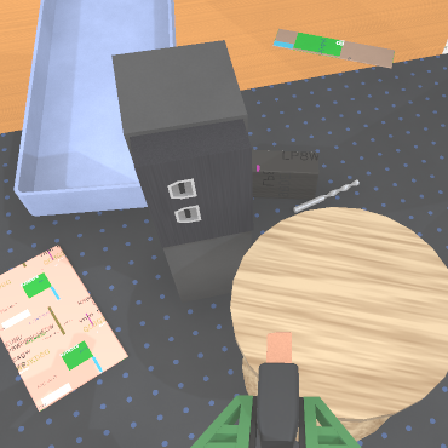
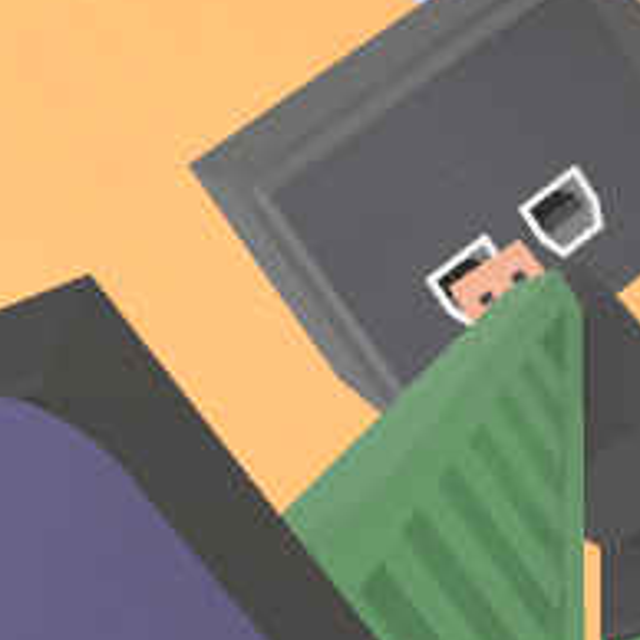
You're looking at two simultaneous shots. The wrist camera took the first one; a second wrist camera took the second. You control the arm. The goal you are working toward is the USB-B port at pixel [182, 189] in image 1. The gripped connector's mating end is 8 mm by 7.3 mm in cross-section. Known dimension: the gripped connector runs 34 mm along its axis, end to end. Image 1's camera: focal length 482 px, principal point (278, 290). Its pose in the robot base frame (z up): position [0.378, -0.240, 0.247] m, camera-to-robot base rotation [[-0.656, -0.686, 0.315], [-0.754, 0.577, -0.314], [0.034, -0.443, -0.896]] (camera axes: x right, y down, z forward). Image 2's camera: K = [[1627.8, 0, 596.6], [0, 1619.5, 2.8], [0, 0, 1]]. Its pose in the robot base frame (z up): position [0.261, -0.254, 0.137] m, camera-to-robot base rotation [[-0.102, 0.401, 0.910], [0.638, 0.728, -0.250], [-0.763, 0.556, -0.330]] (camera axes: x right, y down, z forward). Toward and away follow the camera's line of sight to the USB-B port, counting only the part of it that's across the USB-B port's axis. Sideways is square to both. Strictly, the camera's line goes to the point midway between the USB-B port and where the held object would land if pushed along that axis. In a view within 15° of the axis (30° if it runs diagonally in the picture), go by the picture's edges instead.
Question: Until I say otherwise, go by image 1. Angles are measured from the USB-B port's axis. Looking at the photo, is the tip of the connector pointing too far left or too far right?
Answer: It's pointing too far right.

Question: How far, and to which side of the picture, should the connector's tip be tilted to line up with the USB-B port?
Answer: 14.8° to the left

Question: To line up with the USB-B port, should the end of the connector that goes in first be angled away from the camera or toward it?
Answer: toward

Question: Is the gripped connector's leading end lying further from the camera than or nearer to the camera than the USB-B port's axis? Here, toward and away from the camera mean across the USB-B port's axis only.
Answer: Nearer

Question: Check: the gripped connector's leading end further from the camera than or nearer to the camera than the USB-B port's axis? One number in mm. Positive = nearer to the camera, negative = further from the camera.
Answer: 10

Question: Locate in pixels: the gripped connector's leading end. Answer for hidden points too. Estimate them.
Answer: (279, 338)

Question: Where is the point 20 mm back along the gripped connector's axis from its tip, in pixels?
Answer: (278, 399)

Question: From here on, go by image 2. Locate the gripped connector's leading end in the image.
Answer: (500, 289)

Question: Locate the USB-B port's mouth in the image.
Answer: (474, 284)

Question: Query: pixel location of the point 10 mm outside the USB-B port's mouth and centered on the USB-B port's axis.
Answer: (497, 294)

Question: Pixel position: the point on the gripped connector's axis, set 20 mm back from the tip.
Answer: (576, 392)

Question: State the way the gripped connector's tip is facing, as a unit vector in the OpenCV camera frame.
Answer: [-0.37, -0.28, 0.88]

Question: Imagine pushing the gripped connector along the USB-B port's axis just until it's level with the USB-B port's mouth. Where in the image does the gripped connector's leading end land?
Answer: (329, 218)

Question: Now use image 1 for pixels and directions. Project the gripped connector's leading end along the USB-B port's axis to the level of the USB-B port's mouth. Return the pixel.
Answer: (231, 160)
